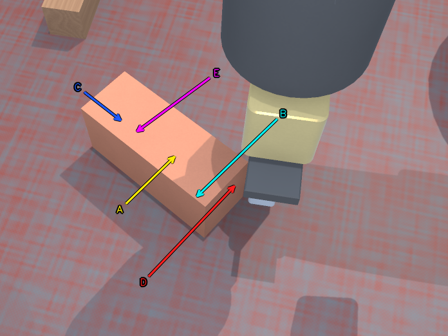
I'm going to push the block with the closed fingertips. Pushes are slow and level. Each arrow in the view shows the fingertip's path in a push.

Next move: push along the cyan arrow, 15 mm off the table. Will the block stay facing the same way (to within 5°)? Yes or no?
No
